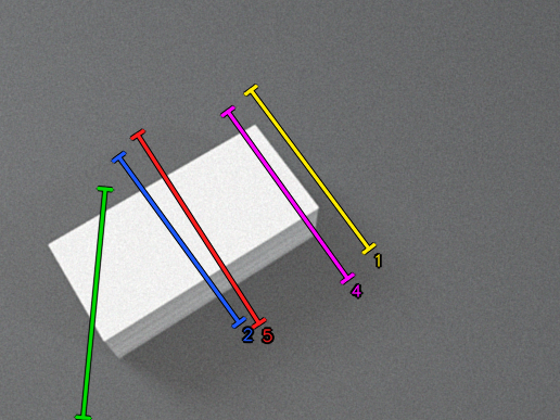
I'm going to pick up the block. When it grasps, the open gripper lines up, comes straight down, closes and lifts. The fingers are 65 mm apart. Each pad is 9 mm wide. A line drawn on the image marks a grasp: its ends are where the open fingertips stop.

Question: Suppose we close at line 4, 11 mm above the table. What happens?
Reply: It's held firmly, and lifts cleanly.
